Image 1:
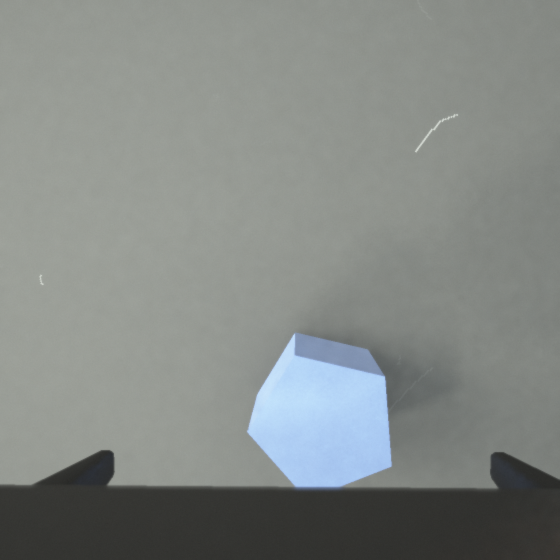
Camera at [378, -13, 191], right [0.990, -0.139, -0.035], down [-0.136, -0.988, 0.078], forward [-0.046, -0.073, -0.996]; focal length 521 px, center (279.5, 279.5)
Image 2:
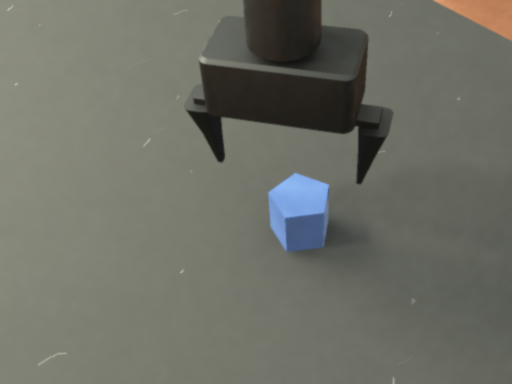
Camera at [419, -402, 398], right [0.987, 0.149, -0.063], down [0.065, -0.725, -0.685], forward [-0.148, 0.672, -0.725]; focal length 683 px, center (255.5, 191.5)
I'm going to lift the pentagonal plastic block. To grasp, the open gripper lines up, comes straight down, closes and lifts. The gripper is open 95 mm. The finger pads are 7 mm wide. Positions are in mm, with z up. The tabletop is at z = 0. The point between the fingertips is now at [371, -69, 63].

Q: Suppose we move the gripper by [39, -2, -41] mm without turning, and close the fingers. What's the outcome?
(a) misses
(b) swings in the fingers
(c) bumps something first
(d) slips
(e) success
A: c
